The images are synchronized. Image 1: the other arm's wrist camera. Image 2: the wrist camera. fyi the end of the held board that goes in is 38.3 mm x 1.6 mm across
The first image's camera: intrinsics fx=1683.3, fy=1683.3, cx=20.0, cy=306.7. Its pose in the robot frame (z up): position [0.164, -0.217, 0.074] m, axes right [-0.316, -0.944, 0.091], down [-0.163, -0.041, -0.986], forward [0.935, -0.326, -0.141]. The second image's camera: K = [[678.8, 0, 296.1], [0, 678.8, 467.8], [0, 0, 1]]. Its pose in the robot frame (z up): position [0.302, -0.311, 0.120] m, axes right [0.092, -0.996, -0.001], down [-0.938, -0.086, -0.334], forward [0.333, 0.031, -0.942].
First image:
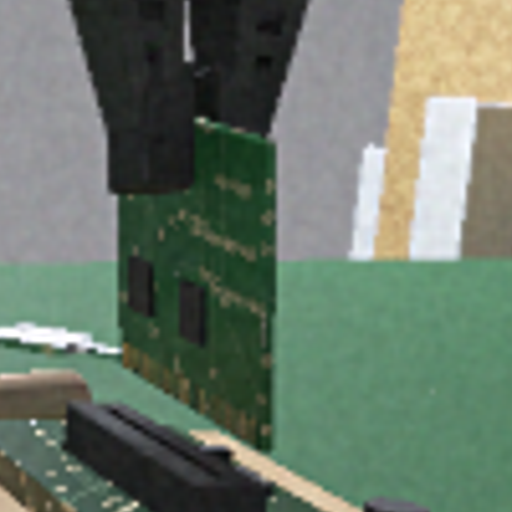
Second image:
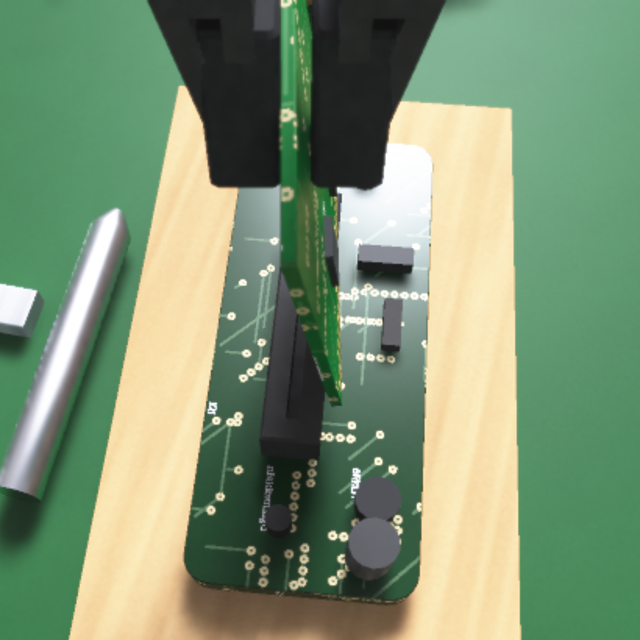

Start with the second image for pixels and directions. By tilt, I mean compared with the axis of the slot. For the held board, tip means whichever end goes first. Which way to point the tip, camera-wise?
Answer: Toward the camera.
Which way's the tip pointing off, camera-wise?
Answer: Away from the camera.
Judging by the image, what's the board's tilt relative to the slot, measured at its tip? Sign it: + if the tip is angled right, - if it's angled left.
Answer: 10°
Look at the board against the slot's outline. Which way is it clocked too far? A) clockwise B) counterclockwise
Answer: B
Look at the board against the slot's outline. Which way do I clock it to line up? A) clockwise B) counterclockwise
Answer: A
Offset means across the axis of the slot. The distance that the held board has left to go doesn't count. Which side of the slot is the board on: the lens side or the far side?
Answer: the far side
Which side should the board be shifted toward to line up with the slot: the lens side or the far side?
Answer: the lens side
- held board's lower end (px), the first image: (190, 405)
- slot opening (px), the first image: (158, 439)
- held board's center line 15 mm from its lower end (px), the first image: (190, 296)
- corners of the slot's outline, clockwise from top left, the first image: (98, 407), (111, 407), (229, 477), (215, 477)
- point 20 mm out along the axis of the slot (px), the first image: (174, 288)
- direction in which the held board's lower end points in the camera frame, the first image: [0.03, 0.96, 0.29]
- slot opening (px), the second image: (303, 306)
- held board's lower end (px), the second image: (334, 286)
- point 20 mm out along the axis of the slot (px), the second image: (305, 219)
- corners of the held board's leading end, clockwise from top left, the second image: (326, 178), (336, 177), (342, 405), (331, 406)
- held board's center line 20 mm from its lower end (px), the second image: (314, 205)
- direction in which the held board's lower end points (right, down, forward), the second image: [0.17, 0.25, 0.95]
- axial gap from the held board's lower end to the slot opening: 4.4 mm
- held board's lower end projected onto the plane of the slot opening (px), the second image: (332, 303)
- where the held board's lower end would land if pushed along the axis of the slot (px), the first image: (187, 438)
